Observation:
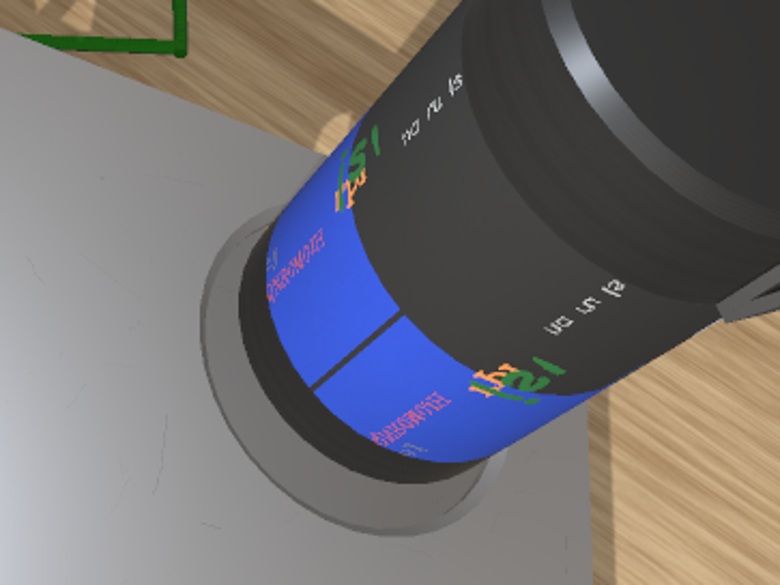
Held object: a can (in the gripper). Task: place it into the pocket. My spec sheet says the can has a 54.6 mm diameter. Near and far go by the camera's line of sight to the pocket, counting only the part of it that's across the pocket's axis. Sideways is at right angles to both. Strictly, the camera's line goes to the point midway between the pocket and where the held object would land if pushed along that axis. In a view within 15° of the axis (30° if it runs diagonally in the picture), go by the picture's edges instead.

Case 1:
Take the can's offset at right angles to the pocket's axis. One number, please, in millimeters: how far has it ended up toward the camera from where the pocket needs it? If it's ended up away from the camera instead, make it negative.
-1.5 mm
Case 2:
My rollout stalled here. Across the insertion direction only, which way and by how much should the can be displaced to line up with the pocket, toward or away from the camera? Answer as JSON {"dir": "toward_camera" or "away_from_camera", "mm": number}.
{"dir": "toward_camera", "mm": 1.5}
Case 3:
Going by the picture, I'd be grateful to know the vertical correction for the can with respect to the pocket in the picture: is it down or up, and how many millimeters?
Down, 1.5 mm
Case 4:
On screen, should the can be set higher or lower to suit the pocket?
lower
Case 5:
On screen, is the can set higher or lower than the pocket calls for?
higher
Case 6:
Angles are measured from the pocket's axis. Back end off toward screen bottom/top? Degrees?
Toward screen top, 3°
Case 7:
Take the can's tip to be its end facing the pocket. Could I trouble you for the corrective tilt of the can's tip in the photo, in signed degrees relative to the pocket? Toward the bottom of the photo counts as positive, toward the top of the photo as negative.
-3°
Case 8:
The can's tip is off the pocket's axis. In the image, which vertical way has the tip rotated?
Down
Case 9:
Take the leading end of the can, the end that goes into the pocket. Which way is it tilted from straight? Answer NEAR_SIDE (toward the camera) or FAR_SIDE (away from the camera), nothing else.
FAR_SIDE
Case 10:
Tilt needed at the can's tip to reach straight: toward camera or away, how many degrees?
Toward, 3°
